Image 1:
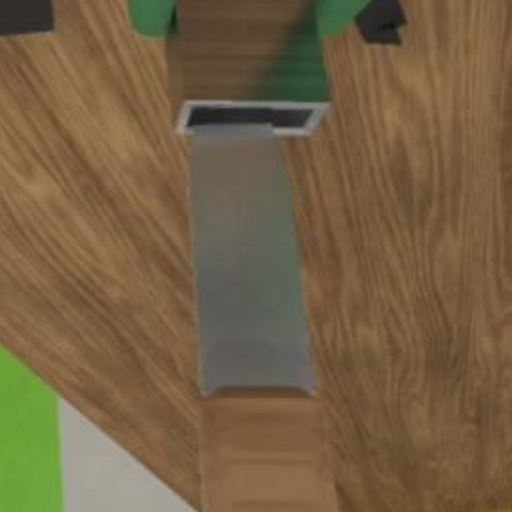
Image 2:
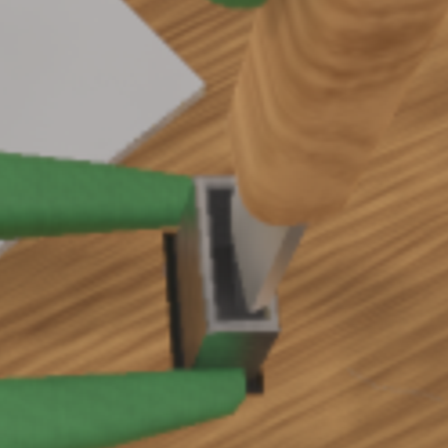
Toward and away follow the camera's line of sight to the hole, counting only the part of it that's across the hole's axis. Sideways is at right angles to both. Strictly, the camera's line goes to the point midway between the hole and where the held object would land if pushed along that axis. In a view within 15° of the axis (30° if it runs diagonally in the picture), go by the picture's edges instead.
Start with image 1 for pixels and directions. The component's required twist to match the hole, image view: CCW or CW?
CW
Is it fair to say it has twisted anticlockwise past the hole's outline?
Yes
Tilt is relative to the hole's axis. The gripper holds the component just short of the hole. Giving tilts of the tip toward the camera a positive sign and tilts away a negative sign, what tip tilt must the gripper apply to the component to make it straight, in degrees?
+2°
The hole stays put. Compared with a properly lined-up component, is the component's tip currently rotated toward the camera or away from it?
The tip is rotated 2° away from the camera.
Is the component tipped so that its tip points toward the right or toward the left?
Its tip points toward the right.
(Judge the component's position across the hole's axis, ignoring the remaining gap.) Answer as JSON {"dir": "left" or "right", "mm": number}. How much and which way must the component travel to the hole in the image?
{"dir": "right", "mm": 2.7}
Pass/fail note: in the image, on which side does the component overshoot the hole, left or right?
Left
